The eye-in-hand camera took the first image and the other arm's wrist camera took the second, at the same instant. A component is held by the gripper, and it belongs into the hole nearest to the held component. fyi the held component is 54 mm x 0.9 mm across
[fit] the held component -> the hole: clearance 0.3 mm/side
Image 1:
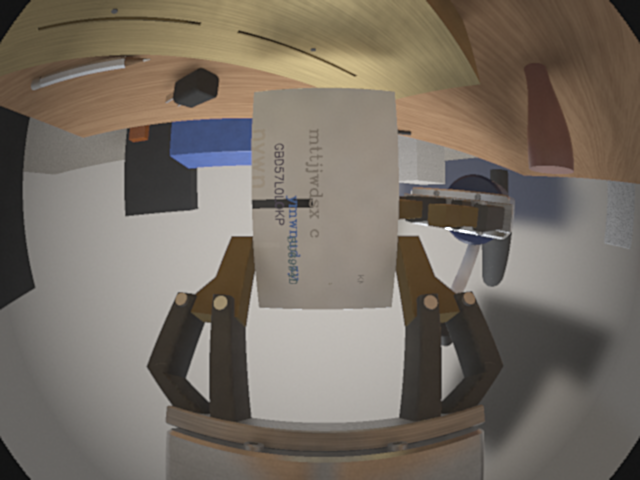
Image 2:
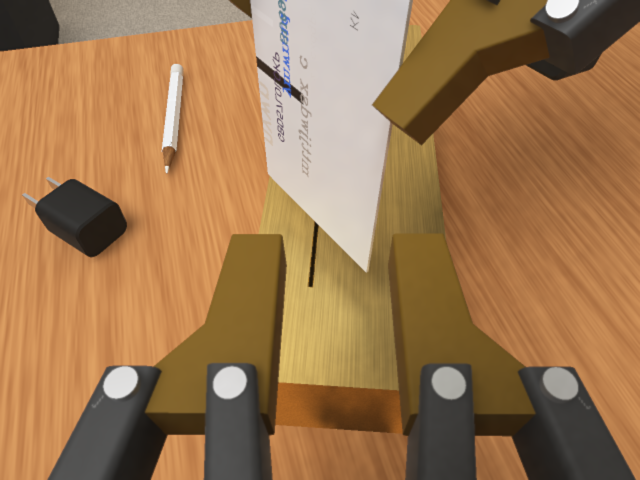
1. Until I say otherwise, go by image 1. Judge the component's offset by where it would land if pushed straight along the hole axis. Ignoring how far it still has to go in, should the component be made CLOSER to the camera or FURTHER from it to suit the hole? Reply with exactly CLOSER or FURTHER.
CLOSER

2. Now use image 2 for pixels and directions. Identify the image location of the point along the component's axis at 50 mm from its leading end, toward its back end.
[314, 88]

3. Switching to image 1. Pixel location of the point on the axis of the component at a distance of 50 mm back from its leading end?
[325, 218]

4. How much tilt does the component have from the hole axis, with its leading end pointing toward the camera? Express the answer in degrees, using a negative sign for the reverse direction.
0.0

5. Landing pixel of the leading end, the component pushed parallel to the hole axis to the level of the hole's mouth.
[324, 61]

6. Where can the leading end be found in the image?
[324, 87]

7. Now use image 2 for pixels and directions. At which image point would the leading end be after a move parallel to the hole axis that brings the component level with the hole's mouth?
[314, 242]

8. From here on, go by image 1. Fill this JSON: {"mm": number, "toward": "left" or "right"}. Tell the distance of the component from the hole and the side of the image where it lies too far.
{"mm": 6.6, "toward": "right"}

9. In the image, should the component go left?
Yes

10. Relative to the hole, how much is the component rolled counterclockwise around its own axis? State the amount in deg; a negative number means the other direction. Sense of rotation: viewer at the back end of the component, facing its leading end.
41.6

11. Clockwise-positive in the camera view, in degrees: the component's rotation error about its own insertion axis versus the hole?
-41.6°

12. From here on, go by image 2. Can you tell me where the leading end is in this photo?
[314, 219]

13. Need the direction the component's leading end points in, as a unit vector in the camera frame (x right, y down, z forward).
[-0.02, 0.61, 0.79]

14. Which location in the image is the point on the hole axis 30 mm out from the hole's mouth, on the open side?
[317, 162]

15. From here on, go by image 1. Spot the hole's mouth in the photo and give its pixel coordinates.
[306, 53]

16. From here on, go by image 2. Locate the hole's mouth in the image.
[316, 223]

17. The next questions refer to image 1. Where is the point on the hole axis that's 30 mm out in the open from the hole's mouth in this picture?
[306, 124]

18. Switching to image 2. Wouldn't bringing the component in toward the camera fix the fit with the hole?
No
